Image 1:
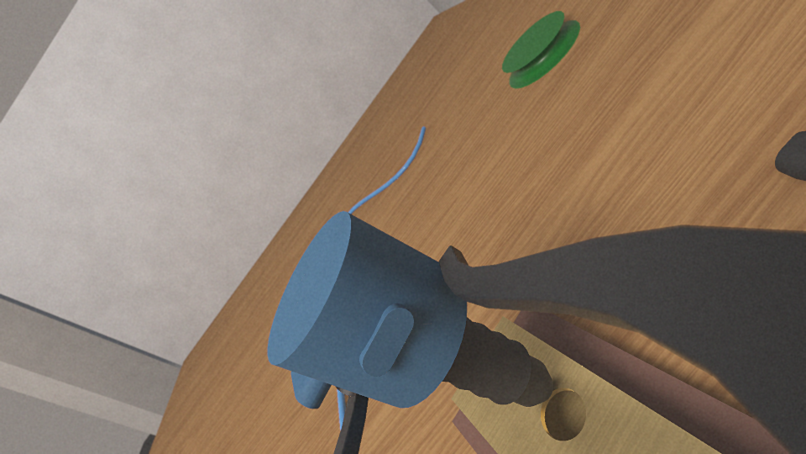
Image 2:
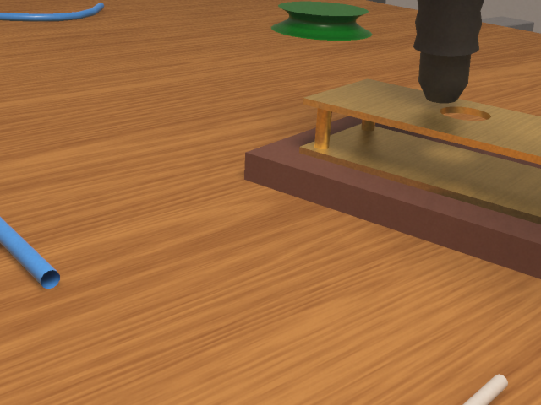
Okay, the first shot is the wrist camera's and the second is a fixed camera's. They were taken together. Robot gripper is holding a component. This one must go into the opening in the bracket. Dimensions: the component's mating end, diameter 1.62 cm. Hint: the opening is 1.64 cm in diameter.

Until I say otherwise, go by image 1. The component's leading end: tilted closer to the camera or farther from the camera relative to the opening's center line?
Closer

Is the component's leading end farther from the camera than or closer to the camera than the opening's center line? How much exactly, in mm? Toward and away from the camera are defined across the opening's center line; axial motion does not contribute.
Farther, 10 mm

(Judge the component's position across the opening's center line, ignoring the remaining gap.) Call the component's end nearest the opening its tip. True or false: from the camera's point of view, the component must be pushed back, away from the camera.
False

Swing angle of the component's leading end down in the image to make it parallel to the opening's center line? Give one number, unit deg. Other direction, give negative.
4.9

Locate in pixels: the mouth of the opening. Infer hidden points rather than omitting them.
(562, 413)

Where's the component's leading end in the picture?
(540, 386)

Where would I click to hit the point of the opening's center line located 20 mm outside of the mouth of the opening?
(523, 391)

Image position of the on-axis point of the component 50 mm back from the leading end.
(428, 336)

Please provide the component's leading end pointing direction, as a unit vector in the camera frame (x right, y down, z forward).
[0.80, 0.45, 0.39]

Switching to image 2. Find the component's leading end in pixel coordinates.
(441, 98)

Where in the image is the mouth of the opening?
(465, 113)

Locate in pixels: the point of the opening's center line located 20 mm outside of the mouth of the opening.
(474, 52)

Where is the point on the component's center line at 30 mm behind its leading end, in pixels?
(449, 8)

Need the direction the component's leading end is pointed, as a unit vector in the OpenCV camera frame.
[0.01, 0.90, 0.44]

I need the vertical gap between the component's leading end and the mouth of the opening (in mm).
3 mm

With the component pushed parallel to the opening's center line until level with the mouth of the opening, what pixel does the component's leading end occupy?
(440, 105)

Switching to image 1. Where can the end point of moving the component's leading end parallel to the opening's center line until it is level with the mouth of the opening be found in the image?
(545, 389)
